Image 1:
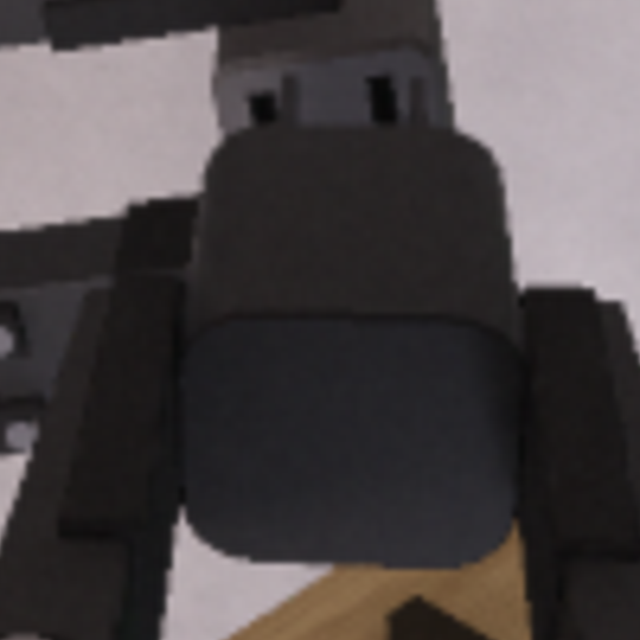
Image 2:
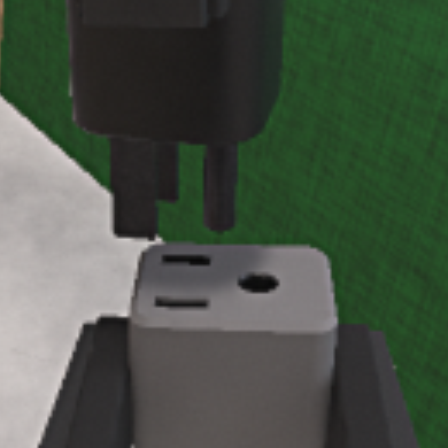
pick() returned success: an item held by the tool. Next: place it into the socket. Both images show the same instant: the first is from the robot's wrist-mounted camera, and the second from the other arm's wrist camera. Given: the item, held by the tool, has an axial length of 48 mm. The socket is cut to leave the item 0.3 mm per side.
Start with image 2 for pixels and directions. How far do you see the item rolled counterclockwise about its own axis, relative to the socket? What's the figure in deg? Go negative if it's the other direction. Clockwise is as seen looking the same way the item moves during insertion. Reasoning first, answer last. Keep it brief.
Across its leading end, its midline runs from (127, 216) to (235, 227)
Matched to the socket, that would run from (125, 220) to (236, 223)
So it's rolled about 10° clockwise
Answer: -10
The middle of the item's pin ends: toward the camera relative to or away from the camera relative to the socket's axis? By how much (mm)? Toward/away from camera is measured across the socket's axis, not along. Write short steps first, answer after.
Image 2: leading end at (180, 222), socket at (218, 281)
Image 1: leading end at (351, 145), socket at (332, 156)
Let g be the gap along the axis, d the offset away from image 2's camera, and s the offset to the right in image 2
s ≈ -5.7 mm
In image 2 it looks 8.7 mm out along the axis: 0.86 g + 0.5 d + 0.01 s = 8.7
In image 1 it looks 1.9 mm across the axis (right is positive): 0.98 d + 0.22 s = 1.9
Solving: g = 8.3 mm, d = 3.2 mm
Answer: away, 3.2 mm
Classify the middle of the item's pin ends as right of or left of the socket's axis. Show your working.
Leading end at (180, 222), socket at (218, 281)
Gap along the axis ≈ 8.3 mm
Pushed straight in, it lands at (180, 270)
Its miss has a component of 37.7 px left
Scale that way ≈ 6.66 px/mm
Offset = 37.7 / 6.66 = 5.7 mm
Answer: left
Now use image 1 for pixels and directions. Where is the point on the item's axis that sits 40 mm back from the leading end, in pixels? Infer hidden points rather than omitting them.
(349, 385)
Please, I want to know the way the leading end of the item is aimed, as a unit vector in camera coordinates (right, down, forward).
[0.09, -0.50, 0.86]
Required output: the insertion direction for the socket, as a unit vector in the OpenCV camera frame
[0.09, -0.50, 0.86]
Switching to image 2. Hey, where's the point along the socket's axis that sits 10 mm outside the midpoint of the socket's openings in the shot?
(219, 221)
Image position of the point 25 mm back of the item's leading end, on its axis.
(180, 57)
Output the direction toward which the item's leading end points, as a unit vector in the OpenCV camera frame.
[0.01, 0.88, 0.48]
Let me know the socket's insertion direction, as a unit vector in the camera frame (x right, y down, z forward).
[0.01, 0.88, 0.48]
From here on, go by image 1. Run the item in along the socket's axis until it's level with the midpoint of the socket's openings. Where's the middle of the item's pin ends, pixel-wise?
(351, 105)
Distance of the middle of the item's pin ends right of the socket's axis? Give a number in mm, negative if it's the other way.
+1.9
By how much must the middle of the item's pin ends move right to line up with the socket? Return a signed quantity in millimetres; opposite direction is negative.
-1.9
